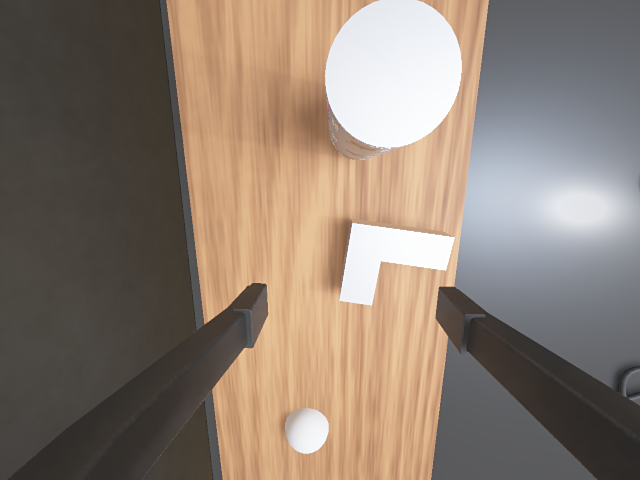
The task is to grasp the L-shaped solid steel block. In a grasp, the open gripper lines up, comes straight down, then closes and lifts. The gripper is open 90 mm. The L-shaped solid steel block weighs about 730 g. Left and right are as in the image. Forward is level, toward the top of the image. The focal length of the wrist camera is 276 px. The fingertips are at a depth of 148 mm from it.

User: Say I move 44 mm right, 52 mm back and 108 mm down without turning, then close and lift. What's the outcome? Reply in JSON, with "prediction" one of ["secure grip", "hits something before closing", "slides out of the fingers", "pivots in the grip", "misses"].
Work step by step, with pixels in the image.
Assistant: Open fingertips: [341, 299] and [436, 301]
Their height above the table: 12 mm
Way in: a finger hits the L-shaped solid steel block at [341, 300].
Answer: {"prediction": "hits something before closing"}

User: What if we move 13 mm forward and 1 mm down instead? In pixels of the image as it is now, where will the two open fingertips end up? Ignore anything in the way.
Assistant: [267, 276] and [438, 278]

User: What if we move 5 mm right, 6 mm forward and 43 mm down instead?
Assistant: [288, 263] and [421, 265]
